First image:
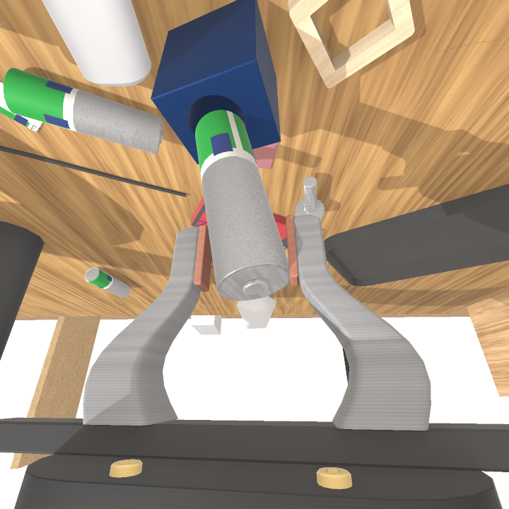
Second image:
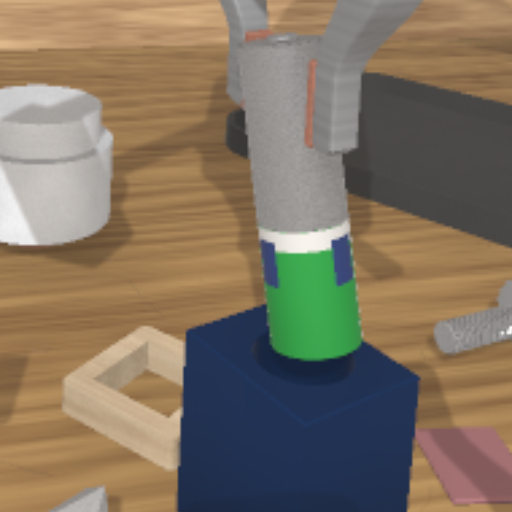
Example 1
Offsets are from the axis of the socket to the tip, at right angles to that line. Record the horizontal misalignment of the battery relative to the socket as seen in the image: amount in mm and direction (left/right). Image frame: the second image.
2.8 mm right
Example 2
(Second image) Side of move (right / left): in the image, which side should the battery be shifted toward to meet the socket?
Left
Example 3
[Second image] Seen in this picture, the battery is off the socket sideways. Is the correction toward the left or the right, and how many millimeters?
Toward the left, 2.8 mm
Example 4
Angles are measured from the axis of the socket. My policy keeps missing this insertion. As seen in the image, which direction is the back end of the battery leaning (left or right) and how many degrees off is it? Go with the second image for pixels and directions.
Left, 11 degrees
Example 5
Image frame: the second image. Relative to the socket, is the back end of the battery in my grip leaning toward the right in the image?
No
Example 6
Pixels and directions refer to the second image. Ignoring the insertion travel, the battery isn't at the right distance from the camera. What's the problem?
It's too far from the camera.
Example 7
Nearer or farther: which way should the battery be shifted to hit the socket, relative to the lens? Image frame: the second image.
Nearer
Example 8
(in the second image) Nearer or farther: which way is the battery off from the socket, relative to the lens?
Farther
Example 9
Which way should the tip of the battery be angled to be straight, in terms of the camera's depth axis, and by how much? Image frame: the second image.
Away from the camera, 7°
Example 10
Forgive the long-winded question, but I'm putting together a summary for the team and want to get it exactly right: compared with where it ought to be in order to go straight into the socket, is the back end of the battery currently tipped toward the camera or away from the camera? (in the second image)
Away
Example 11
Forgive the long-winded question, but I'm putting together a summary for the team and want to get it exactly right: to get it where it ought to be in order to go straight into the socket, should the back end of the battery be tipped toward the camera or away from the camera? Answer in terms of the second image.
Toward
